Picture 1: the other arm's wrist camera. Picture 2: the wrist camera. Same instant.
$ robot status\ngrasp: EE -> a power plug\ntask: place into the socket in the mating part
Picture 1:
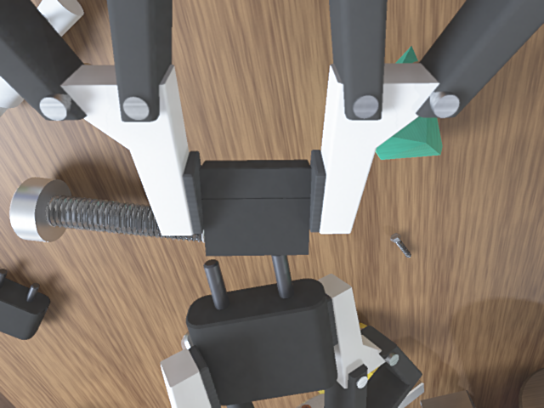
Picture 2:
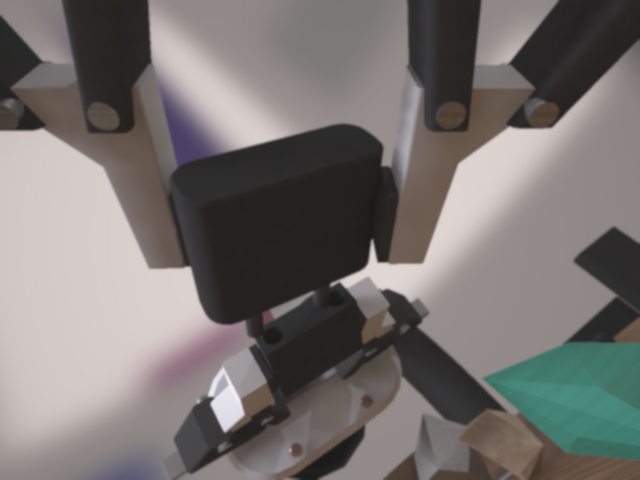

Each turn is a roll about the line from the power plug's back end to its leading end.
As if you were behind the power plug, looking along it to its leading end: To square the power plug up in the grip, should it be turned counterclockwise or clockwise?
Clockwise
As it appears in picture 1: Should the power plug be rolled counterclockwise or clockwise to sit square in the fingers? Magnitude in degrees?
Counterclockwise, 28 deg
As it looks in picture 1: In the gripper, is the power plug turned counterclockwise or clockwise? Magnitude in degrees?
Clockwise, 28 deg
